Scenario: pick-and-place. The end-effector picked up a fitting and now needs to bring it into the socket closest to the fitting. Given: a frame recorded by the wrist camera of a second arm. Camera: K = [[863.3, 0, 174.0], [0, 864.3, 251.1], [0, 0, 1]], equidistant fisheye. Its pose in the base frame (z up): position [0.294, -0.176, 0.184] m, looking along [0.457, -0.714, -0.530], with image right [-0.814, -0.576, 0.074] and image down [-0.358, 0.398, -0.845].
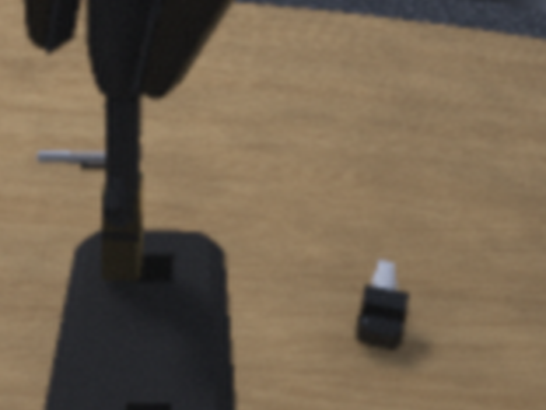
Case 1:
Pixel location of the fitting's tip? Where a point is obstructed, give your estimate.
[122, 267]
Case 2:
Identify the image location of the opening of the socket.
[155, 267]
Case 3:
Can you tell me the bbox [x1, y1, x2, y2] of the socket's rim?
[135, 253, 174, 282]
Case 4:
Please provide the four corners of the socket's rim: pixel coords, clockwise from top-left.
[138, 253], [174, 254], [173, 282], [135, 281]
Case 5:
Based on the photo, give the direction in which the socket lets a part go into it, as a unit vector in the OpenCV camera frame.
[-0.02, 0.85, 0.53]
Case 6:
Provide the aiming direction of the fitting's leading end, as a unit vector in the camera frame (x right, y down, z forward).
[-0.03, 0.85, 0.52]
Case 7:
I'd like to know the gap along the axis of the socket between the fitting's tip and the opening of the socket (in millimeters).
1.1 mm
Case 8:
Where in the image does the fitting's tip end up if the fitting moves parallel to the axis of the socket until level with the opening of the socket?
[123, 275]
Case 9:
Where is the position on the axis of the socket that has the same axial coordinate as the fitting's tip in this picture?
[155, 260]
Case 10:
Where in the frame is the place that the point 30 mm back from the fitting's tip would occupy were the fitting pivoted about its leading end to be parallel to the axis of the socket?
[121, 24]
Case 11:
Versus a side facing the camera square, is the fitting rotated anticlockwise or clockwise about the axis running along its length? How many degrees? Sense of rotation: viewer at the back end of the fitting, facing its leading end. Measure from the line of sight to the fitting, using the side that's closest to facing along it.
Hard to tell from this view: probably between 28° clockwise and 4° anticlockwise. I'd look again from closer, or from another side.
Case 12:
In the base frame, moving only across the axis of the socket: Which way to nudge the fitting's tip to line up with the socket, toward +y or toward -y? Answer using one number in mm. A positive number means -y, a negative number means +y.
3.7
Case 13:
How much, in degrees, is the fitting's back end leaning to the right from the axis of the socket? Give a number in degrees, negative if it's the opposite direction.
0
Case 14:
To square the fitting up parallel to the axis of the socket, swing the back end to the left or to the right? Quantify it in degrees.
0°
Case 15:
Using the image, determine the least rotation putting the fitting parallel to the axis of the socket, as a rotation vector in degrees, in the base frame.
[-1, 0, 0]
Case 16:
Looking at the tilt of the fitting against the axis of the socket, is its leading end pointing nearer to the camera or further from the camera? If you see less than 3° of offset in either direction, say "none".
none
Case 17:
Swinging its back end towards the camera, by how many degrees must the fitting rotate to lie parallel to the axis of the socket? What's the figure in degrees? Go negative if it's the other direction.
1
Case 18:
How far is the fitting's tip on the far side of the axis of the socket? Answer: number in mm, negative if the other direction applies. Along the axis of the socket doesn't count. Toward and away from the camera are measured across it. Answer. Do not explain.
-1.7
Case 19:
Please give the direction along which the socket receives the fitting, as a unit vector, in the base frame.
[-0.04, -0.03, -1.00]
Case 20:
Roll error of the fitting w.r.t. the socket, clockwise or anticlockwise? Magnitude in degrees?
Unclear from this view: probably between 25° clockwise and 6° anticlockwise. I'd look again from closer, or from another side.
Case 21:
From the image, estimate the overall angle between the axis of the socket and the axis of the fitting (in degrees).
1°
